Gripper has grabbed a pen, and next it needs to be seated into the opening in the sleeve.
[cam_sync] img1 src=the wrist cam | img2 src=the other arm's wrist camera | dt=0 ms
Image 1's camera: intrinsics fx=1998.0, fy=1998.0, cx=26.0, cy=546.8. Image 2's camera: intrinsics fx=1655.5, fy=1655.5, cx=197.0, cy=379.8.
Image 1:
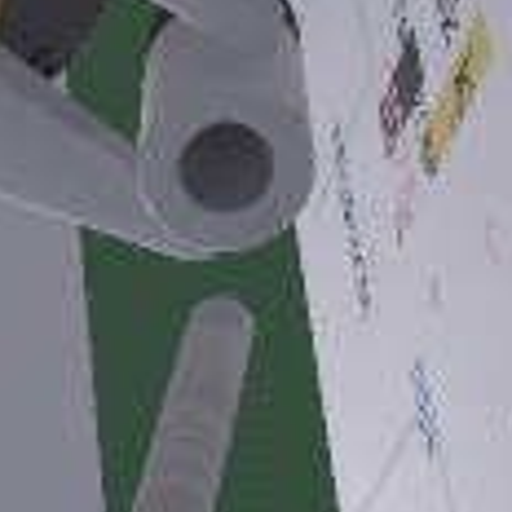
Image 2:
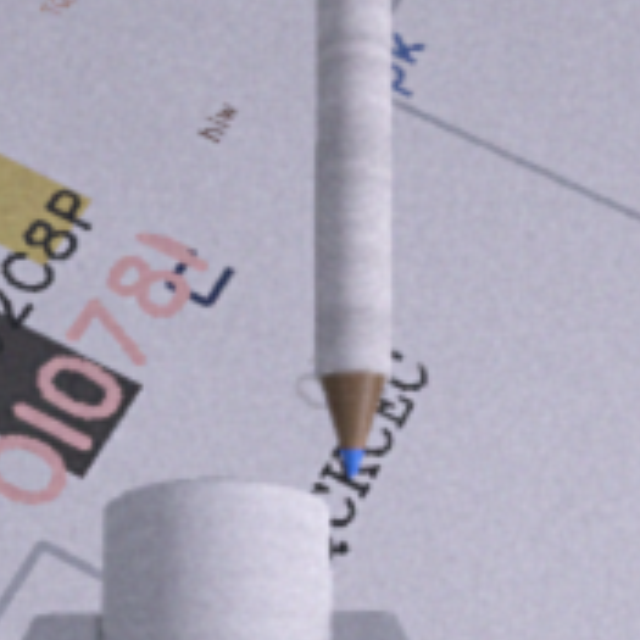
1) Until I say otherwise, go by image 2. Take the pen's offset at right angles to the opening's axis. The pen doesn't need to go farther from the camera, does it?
No, it doesn't.

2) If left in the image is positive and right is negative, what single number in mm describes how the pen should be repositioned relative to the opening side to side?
+12.5 mm

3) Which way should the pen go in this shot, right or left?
It should go left.

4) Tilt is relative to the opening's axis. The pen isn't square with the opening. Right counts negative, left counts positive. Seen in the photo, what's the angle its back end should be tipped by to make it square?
2°

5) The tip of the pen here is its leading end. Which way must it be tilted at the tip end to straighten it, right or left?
right

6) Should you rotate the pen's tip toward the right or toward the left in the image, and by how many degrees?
Toward the right, 2°

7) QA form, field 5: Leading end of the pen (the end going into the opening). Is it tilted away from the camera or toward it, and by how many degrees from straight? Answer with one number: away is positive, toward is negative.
7°

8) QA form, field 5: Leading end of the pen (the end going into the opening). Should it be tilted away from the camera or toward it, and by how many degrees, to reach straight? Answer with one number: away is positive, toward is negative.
-7°

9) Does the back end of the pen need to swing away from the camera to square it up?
Yes
